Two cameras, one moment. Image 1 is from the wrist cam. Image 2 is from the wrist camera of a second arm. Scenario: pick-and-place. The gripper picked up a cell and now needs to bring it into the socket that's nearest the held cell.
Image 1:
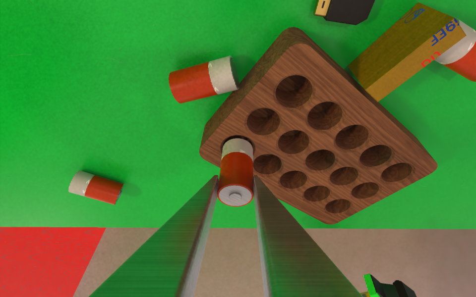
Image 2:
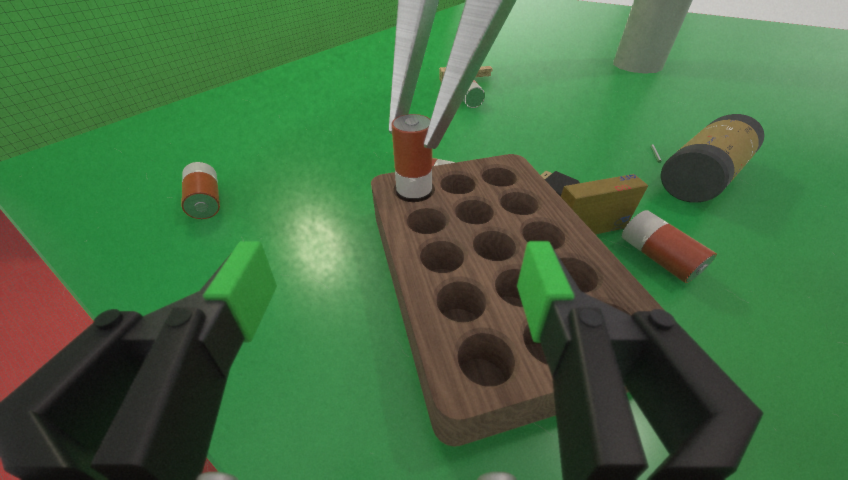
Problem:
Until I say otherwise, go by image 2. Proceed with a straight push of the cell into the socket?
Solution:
Yes. It's lined up and straight, so push it straight in.
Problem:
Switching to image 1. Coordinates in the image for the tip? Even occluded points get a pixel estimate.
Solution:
x=237, y=149
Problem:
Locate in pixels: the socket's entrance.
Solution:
x=237, y=148
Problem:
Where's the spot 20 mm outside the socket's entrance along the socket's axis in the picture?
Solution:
x=236, y=165
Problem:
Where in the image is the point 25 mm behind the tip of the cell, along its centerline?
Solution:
x=236, y=170
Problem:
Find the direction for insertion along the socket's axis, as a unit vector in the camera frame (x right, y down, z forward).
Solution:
[0.02, -0.66, 0.75]
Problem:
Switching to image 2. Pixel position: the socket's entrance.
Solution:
x=414, y=189
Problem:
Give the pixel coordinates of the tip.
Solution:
x=414, y=187
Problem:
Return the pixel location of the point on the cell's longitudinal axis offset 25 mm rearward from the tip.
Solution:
x=413, y=157
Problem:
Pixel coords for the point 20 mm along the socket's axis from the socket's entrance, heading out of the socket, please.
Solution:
x=413, y=165
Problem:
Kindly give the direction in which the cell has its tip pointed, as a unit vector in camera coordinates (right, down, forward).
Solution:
[0.01, 0.72, 0.70]
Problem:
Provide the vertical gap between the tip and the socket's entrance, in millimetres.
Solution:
1.4 mm
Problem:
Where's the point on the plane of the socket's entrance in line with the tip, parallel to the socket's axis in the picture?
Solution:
x=414, y=189
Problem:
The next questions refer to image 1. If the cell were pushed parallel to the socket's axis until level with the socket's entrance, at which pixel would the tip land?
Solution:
x=237, y=148
